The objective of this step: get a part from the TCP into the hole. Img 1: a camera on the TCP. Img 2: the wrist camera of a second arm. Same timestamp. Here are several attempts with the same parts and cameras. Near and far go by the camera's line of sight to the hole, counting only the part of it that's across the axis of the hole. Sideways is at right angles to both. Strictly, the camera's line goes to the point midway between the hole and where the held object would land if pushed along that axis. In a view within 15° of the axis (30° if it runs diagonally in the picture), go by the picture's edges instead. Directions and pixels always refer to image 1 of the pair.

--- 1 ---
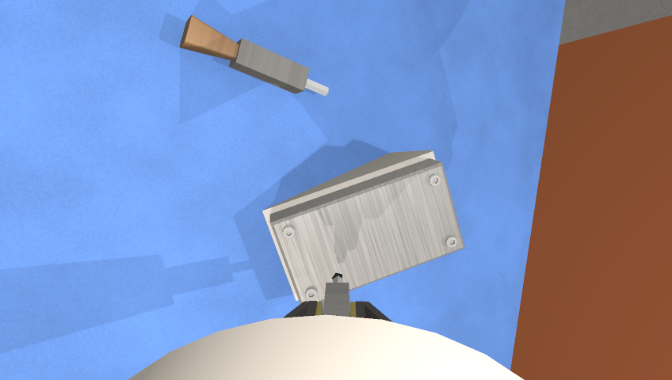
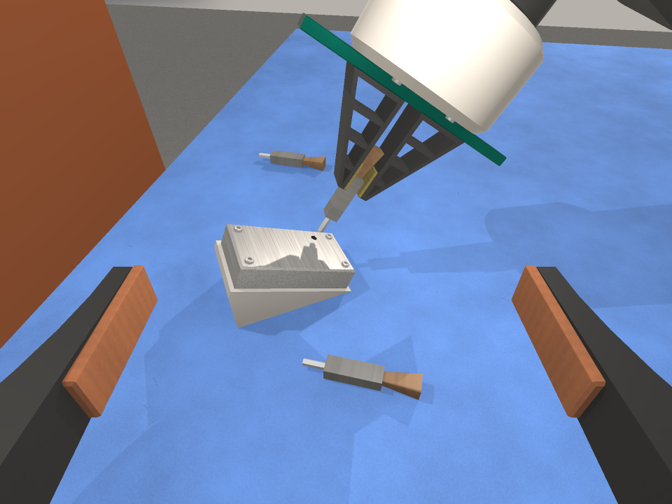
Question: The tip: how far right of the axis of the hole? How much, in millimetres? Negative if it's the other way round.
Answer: 0
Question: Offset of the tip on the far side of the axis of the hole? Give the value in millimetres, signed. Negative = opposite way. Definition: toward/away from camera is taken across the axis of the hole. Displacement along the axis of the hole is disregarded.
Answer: -2
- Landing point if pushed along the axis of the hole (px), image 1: (334, 272)

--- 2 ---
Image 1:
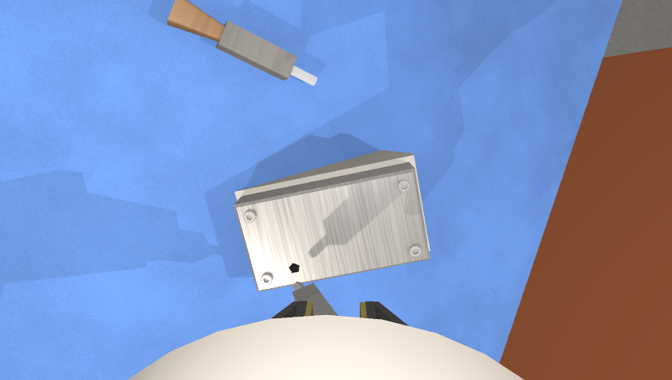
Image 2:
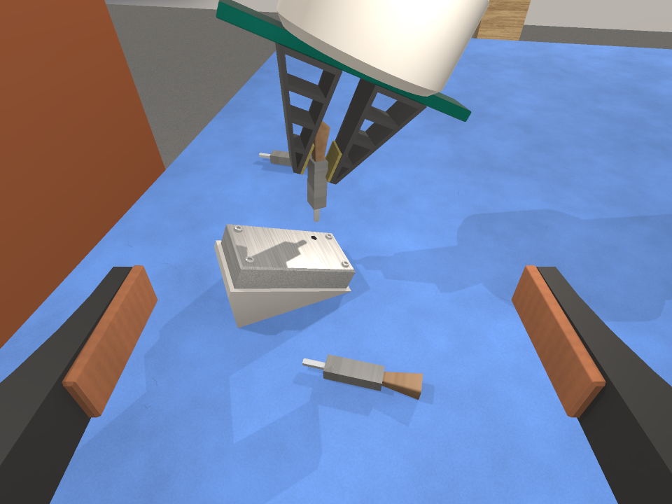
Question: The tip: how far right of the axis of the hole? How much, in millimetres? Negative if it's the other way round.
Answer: +3
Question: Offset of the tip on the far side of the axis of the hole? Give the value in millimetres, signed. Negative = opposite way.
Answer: +1
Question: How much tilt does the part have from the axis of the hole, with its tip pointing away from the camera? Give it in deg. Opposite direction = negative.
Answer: +7
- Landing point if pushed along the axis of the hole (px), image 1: (300, 272)

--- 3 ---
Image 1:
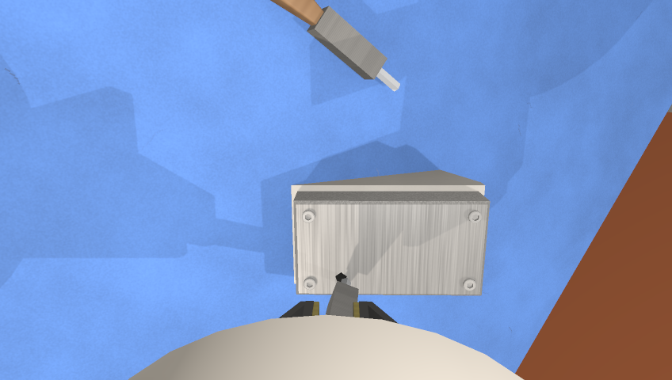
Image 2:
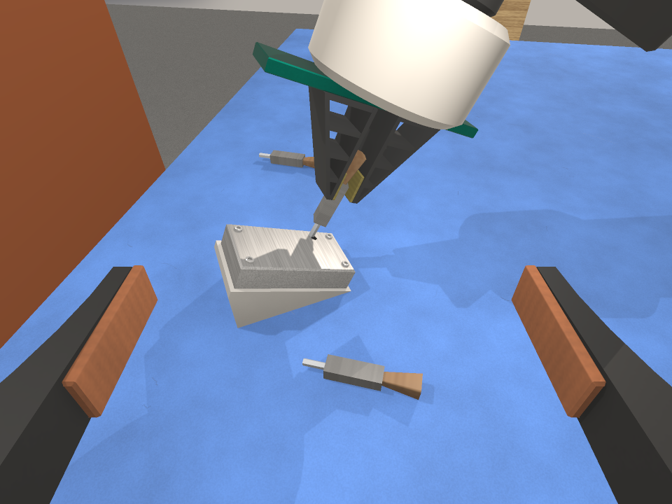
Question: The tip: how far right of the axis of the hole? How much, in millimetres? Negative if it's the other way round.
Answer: +2
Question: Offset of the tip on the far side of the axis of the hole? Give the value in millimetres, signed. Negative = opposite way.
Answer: +1
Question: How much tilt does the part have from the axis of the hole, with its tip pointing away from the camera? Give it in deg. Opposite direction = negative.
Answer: +2
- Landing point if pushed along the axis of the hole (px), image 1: (345, 281)

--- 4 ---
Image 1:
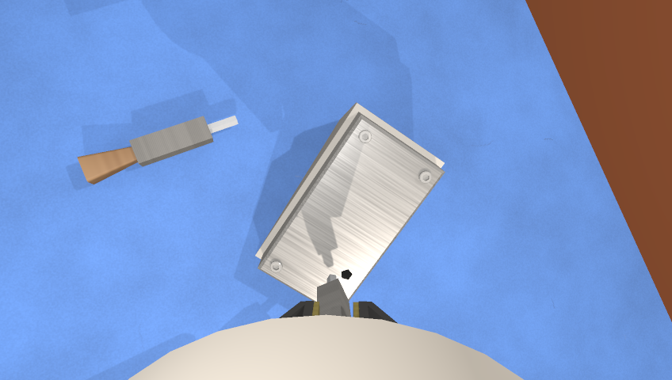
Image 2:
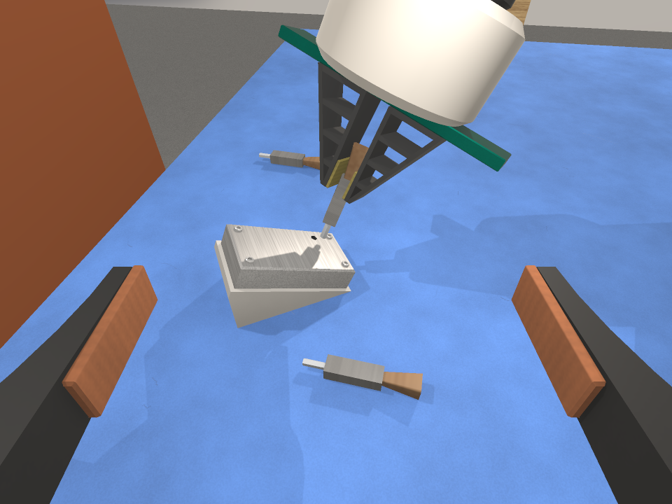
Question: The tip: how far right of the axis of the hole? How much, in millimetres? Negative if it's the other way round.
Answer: -6
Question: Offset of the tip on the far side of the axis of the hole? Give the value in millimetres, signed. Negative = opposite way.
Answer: -1
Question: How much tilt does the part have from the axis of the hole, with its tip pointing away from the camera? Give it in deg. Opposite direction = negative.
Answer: 0
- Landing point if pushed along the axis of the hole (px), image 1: (332, 272)

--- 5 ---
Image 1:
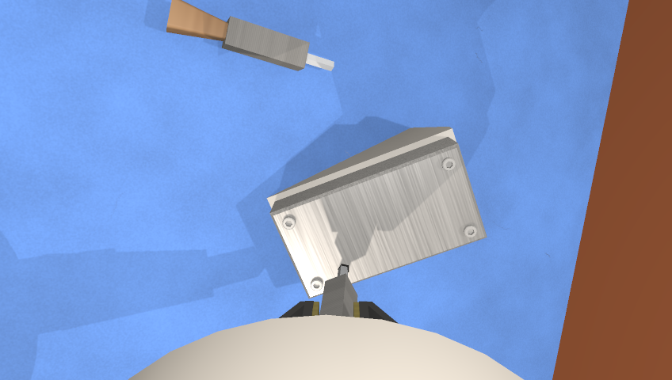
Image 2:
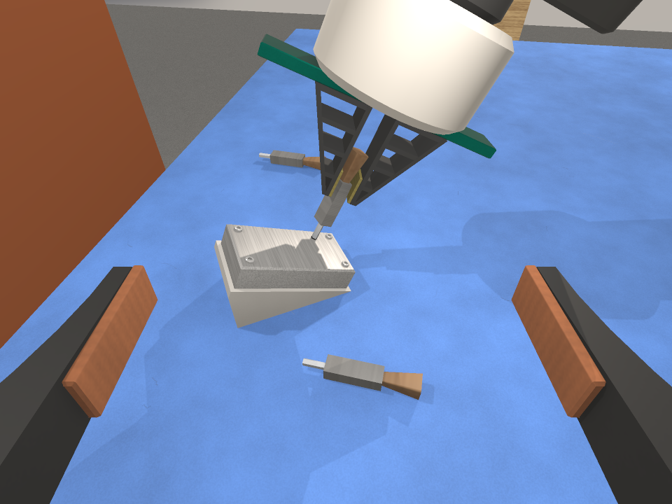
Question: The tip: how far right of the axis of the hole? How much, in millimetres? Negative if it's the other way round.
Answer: 0
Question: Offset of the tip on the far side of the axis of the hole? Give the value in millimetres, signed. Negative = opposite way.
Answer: 0
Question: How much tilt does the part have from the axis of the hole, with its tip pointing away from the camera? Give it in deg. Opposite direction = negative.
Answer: -5
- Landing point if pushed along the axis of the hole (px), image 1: (343, 269)
